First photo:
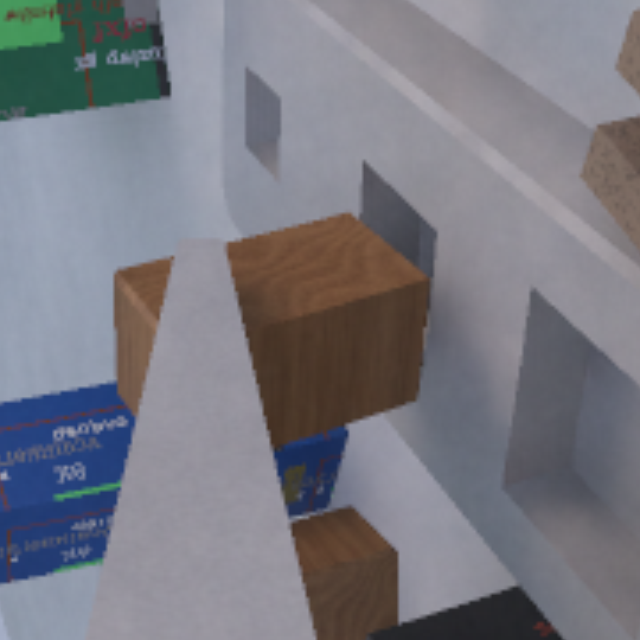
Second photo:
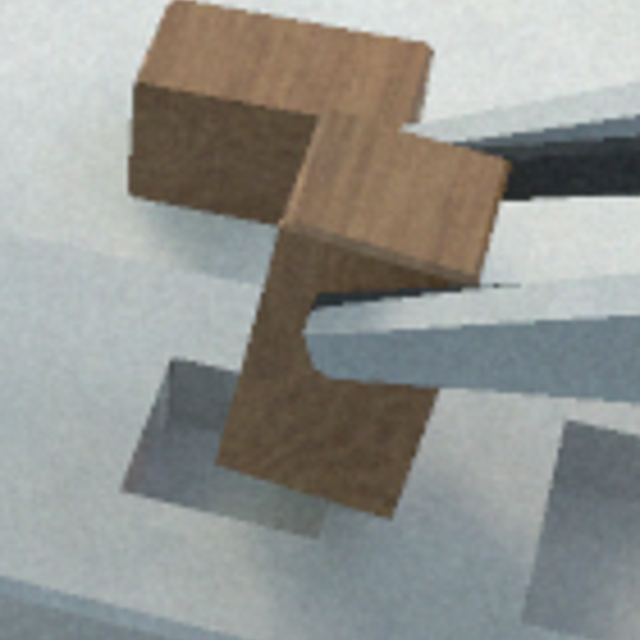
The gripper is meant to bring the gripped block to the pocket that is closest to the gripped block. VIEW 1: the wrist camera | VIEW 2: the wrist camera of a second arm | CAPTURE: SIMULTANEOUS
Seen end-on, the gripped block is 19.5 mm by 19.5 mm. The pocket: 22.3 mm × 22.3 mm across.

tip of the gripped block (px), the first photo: (387, 304)
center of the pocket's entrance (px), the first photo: (393, 262)
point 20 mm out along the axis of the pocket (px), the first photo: (262, 289)
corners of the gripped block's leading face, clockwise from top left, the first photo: (356, 218), (430, 278), (419, 391), (349, 326)
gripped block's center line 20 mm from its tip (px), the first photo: (257, 342)
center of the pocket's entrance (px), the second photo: (242, 444)
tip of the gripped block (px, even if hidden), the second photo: (320, 434)
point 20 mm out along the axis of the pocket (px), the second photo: (258, 314)
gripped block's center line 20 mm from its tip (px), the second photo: (362, 305)
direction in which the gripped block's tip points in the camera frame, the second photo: [-0.10, 0.67, 0.73]
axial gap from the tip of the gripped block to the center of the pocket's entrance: 5.2 mm
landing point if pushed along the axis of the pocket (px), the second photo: (315, 466)
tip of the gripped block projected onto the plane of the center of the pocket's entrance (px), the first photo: (421, 296)

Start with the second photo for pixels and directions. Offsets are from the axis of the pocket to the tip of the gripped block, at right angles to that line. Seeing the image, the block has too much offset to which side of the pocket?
The right

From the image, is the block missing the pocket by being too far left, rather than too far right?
No

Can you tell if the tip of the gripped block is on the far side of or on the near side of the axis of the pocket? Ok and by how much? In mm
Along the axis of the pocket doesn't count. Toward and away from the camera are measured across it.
1.8 mm to the near side

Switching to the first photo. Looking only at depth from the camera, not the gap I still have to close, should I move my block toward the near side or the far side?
Toward the far side.

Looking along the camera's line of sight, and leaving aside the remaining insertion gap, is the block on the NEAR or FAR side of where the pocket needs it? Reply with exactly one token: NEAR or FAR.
NEAR

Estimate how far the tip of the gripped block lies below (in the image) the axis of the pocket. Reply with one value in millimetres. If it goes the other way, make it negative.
5.5

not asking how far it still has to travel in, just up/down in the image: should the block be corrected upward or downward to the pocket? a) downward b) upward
b
